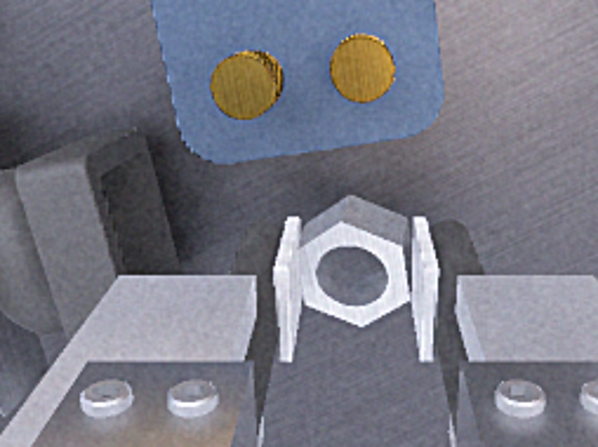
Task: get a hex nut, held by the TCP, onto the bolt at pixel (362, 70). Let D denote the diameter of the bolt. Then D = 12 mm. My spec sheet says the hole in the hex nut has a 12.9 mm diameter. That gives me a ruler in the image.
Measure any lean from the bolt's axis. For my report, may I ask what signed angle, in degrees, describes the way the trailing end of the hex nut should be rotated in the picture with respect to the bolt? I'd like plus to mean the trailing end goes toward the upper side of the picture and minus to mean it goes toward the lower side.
+15°
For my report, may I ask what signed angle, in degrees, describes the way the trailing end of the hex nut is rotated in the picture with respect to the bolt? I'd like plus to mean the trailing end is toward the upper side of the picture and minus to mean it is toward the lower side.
-15°
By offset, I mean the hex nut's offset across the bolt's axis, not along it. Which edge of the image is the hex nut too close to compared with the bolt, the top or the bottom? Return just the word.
bottom
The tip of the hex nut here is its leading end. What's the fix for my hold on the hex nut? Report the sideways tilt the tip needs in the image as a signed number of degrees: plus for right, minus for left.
-9°
